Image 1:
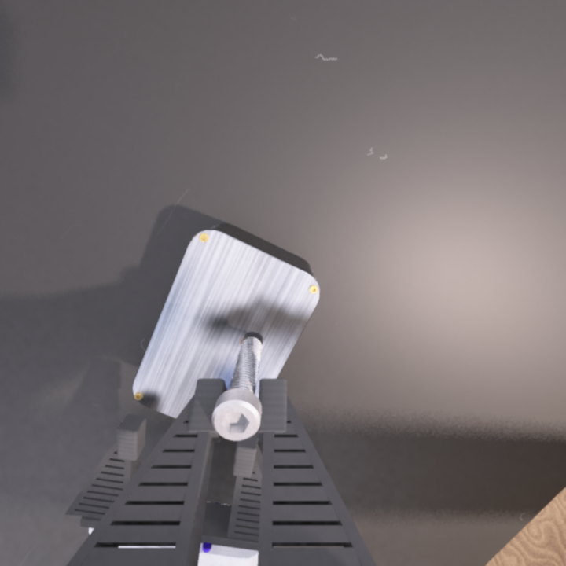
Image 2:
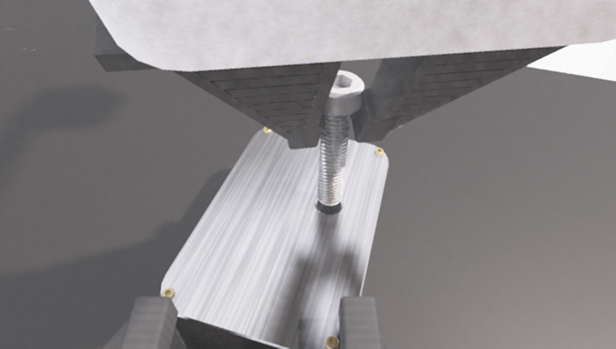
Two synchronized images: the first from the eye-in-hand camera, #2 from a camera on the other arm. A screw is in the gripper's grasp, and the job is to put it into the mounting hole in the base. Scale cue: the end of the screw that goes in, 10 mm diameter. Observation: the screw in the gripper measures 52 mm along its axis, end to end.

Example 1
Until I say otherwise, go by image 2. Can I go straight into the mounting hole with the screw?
Yes. It's lined up and straight, so push it straight in.
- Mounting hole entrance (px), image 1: (252, 342)
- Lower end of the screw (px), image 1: (251, 346)
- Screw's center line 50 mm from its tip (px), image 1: (236, 419)
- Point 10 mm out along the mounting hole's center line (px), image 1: (250, 352)
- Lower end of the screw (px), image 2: (329, 196)
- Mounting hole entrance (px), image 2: (328, 203)
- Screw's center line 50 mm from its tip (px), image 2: (338, 86)
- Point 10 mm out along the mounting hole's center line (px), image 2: (330, 186)
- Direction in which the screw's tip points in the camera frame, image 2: [-0.02, 0.72, 0.69]
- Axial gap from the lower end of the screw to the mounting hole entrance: 4 mm
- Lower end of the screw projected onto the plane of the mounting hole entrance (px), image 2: (329, 203)
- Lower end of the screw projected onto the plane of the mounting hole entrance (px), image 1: (252, 342)
